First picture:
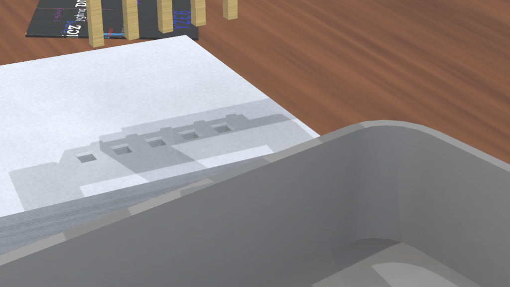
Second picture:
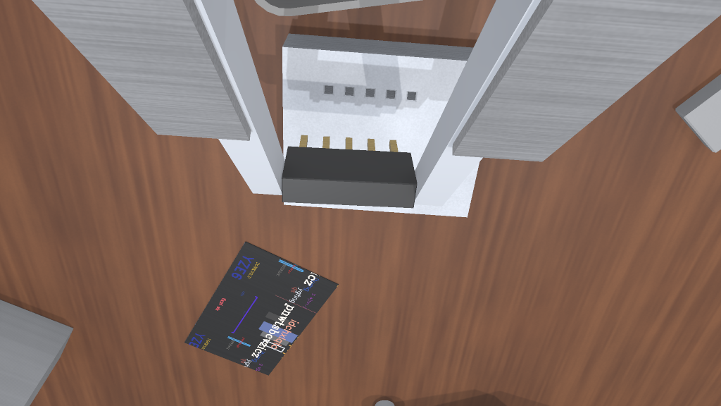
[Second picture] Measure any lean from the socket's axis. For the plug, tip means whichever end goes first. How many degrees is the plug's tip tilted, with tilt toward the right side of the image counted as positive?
-2°
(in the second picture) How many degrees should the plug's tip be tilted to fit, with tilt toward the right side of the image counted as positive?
2°
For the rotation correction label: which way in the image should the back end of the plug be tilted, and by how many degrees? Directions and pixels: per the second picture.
Left, 2°
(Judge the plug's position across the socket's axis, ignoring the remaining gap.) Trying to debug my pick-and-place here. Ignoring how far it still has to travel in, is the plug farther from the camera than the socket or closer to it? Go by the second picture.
Farther
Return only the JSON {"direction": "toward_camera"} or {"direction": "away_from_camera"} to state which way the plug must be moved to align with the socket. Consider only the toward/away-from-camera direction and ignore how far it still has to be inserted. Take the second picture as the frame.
{"direction": "toward_camera"}
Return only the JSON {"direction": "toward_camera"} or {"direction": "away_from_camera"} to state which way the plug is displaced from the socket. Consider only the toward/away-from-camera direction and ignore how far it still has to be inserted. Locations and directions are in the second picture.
{"direction": "away_from_camera"}
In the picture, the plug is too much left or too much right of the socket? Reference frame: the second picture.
Too much left
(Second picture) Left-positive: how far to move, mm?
-7 mm
